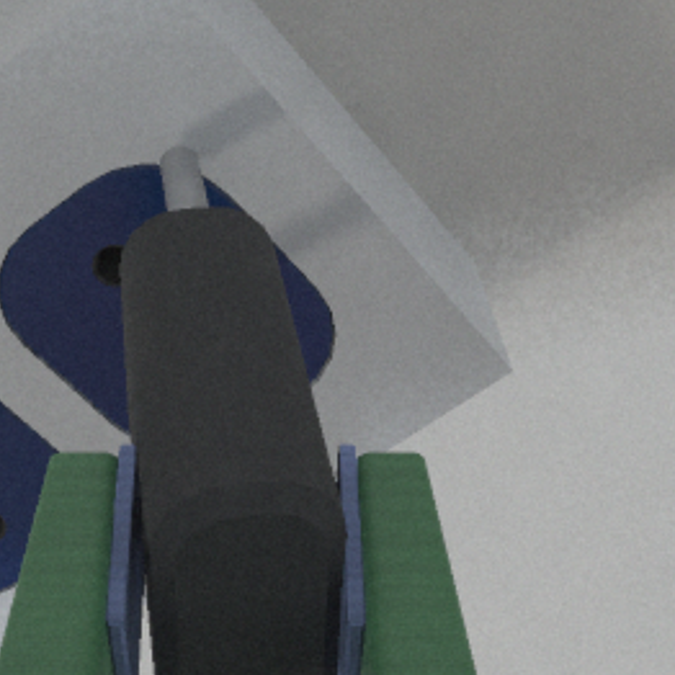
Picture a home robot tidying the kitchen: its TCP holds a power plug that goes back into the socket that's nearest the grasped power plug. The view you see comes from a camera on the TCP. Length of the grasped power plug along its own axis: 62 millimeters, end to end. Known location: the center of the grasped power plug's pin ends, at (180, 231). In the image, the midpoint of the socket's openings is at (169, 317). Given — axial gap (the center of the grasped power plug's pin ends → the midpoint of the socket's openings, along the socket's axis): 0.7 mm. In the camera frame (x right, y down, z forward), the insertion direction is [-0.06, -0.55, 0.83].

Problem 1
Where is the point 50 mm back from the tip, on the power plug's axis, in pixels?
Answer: (233, 540)

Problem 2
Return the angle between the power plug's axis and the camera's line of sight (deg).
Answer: 33°

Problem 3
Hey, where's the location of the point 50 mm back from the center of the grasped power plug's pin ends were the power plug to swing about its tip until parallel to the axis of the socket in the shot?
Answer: (190, 523)

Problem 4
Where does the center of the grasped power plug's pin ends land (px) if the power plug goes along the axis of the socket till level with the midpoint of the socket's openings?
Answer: (180, 228)

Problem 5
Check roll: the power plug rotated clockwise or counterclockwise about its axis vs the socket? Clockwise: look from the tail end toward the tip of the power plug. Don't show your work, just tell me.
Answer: clockwise

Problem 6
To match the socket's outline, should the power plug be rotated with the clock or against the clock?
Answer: against

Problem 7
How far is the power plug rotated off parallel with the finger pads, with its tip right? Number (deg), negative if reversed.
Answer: -8

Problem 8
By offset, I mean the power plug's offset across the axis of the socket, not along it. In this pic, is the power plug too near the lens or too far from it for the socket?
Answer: Too near

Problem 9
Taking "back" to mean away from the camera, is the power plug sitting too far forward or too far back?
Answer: too far forward

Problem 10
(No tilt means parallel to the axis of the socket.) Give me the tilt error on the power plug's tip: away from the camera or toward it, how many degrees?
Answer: Toward the camera, 3°

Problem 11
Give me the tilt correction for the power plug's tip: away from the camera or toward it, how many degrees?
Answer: Away from the camera, 3°

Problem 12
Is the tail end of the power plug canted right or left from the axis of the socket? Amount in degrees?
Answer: right, 4°
